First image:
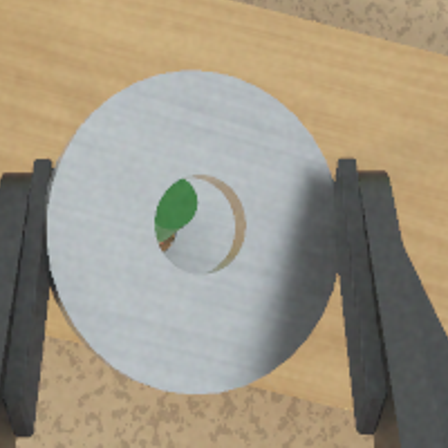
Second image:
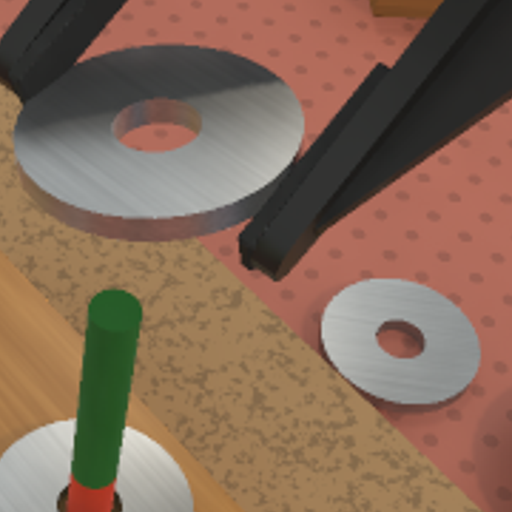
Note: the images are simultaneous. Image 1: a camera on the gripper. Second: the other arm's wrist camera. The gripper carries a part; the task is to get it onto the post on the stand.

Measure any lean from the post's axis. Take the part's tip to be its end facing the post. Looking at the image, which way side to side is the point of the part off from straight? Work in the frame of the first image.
Left
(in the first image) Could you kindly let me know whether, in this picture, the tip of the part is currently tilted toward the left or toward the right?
The tip is tilted toward the left.
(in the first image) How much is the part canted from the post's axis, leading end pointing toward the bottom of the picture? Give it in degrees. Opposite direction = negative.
0.0
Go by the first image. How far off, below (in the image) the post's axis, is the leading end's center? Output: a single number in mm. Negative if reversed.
+5.5
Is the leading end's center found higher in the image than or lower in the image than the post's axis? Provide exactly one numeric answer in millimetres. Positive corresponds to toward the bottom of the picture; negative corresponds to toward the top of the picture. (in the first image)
+5.5
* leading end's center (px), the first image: [191, 226]
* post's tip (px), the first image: [171, 202]
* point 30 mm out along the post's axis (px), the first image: [191, 180]
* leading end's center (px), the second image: [158, 149]
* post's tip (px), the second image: [115, 310]
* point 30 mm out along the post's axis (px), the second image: [134, 165]
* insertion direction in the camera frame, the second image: [-0.06, 0.62, 0.78]
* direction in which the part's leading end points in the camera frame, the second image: [0.09, 0.71, 0.69]
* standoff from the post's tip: 28.9 mm
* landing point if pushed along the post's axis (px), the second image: [137, 288]
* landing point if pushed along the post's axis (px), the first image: [171, 239]
